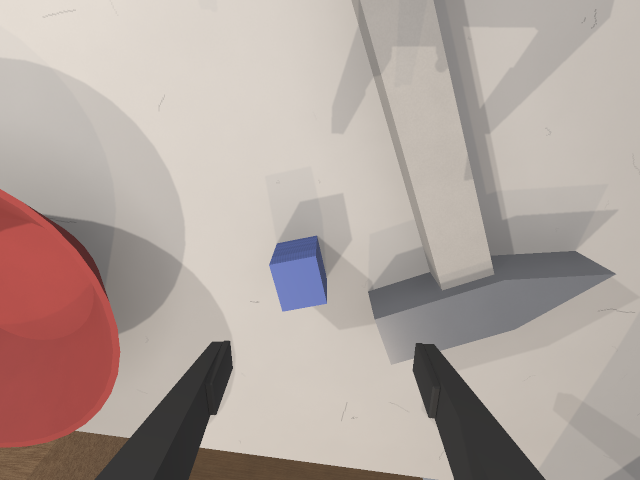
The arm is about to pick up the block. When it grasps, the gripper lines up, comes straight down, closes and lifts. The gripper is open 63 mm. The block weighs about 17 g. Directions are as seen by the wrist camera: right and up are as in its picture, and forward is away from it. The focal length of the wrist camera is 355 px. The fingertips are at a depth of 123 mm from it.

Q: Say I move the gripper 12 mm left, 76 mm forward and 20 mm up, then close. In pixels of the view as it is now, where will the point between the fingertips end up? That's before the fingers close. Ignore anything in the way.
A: [300, 275]

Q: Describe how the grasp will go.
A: It's held firmly, and lifts cleanly.

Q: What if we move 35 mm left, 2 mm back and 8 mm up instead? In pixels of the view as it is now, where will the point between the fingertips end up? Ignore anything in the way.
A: [219, 332]

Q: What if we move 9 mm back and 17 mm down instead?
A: [322, 418]
